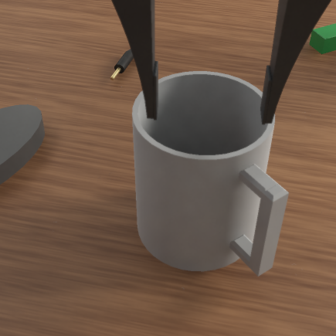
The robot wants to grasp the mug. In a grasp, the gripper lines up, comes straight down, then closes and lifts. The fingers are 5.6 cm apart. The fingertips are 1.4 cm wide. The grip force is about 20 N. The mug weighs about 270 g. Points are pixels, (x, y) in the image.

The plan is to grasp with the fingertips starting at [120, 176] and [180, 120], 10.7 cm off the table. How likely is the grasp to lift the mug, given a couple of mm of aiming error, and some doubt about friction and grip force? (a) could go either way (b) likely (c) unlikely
c
